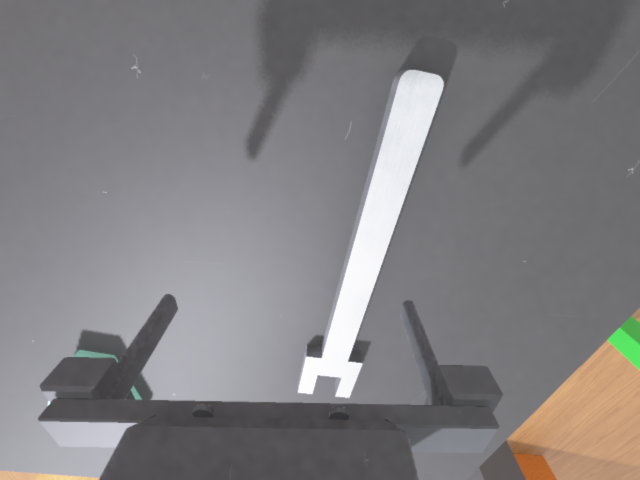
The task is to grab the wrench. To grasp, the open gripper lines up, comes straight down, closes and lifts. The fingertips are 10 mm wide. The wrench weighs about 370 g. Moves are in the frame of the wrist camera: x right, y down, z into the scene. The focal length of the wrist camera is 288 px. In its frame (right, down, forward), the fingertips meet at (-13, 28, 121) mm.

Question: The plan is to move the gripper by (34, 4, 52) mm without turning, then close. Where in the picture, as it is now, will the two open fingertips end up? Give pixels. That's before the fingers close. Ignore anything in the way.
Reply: (277, 290) and (433, 294)

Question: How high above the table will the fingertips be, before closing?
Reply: 7 mm

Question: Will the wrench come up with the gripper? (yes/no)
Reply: yes

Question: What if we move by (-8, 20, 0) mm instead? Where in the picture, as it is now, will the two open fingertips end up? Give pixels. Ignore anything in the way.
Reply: (158, 349) and (382, 354)

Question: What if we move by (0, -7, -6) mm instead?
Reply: (169, 288) and (404, 294)

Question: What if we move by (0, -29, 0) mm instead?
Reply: (177, 233) and (400, 240)

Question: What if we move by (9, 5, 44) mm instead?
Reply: (231, 293) and (395, 298)

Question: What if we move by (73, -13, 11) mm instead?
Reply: (349, 268) and (552, 273)

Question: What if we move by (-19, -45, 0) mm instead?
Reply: (130, 193) and (355, 201)

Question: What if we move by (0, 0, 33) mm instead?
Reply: (208, 289) and (383, 293)
